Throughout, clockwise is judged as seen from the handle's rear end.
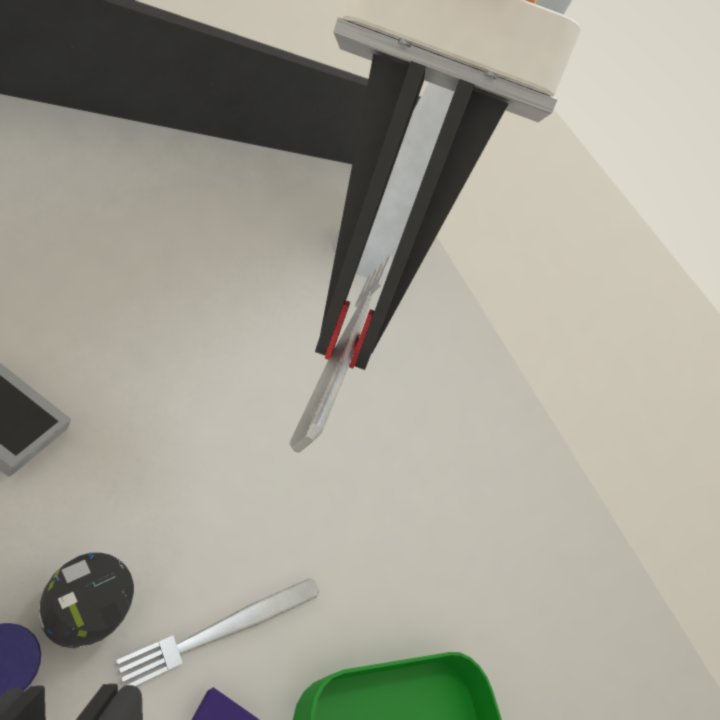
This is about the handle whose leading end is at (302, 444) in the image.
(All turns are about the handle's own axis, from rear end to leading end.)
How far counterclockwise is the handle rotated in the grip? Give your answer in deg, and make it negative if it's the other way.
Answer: 24.2

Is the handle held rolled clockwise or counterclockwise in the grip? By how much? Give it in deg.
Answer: Counterclockwise, 24.2 degrees

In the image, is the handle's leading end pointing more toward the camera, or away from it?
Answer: Toward
